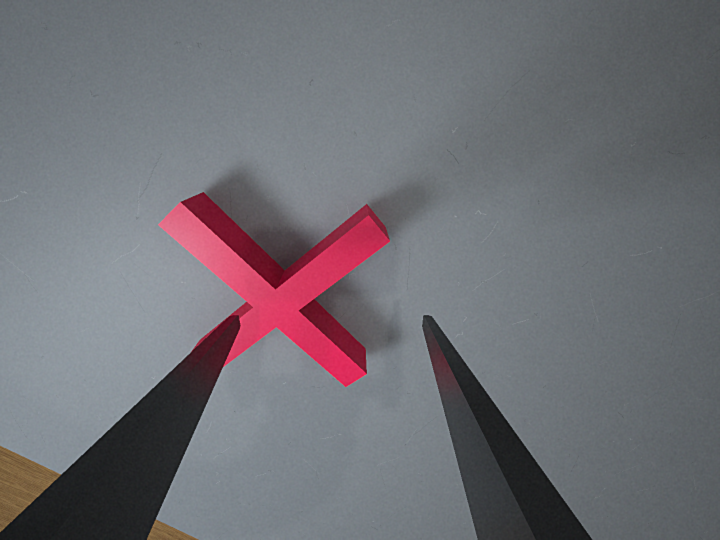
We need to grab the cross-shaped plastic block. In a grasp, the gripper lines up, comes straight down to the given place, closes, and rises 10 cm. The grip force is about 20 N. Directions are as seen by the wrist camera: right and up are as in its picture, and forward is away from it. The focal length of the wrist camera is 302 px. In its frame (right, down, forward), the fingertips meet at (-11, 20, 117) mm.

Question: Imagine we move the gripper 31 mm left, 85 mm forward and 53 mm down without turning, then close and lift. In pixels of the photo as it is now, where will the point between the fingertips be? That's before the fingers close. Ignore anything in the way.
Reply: (298, 378)

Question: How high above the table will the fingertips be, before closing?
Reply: 4 mm

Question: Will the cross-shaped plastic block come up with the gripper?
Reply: No.

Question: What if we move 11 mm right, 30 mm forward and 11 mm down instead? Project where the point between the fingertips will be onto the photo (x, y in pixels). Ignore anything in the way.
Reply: (359, 333)

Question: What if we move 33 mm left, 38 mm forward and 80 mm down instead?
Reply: (274, 464)

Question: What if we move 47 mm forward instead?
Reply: (339, 306)
